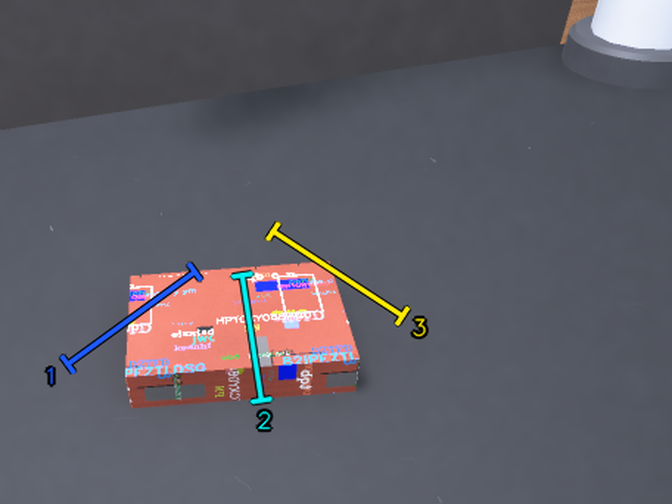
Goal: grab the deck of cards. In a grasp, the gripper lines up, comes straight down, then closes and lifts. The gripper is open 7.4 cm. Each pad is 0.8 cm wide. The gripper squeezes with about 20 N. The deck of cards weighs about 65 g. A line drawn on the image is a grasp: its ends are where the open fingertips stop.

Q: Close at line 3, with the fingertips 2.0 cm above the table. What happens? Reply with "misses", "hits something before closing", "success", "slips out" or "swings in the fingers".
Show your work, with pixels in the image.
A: Open fingertips: (273, 231) and (402, 315)
Way in: clear.
Between the pads: nothing. They close 0.3 cm short of it.
Answer: misses
